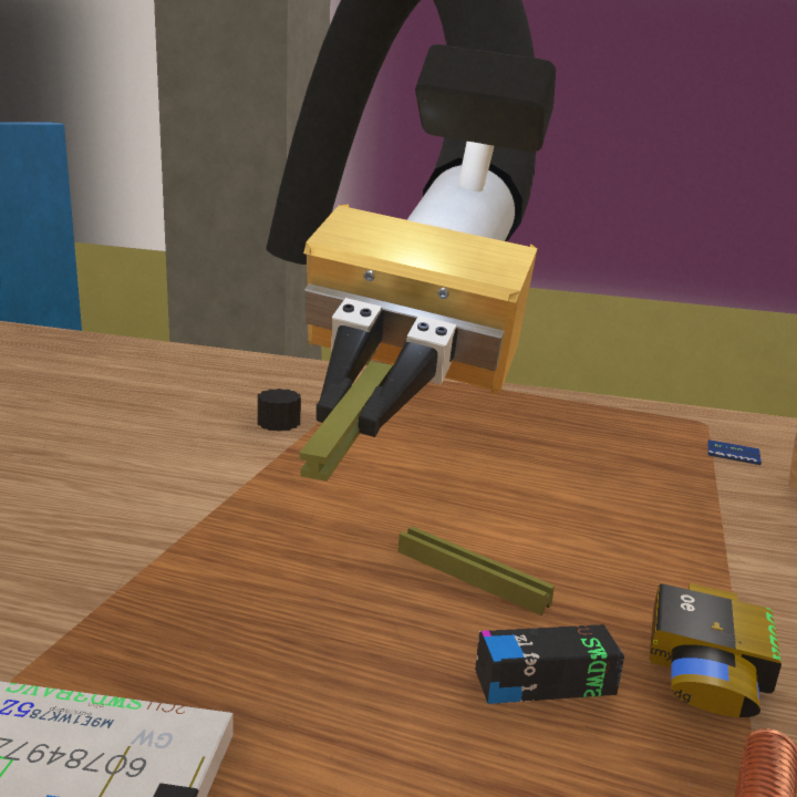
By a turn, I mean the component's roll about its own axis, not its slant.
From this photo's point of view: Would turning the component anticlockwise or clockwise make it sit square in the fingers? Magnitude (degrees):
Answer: 6° clockwise

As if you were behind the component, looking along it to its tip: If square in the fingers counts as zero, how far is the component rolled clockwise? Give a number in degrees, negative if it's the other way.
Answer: +6

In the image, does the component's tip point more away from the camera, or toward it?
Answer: toward

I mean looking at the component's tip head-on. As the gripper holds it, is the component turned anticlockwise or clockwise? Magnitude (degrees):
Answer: 6° anticlockwise
